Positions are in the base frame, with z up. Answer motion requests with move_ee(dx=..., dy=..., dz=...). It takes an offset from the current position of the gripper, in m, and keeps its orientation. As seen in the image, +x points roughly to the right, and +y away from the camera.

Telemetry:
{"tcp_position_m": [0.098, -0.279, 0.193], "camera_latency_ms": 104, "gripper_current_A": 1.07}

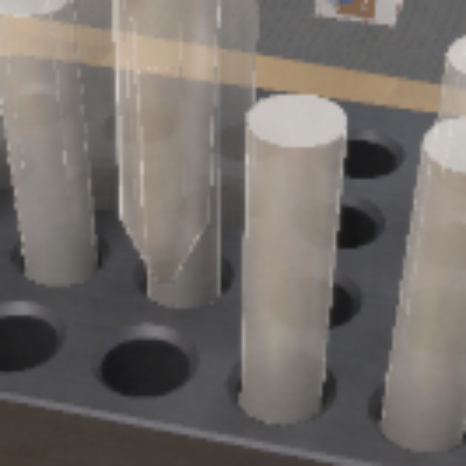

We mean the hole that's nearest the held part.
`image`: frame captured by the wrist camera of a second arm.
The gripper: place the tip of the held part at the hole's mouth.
move_ee(dx=-0.005, dy=0.000, dz=-0.022)
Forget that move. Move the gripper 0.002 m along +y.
move_ee(dx=0.000, dy=0.002, dz=0.000)
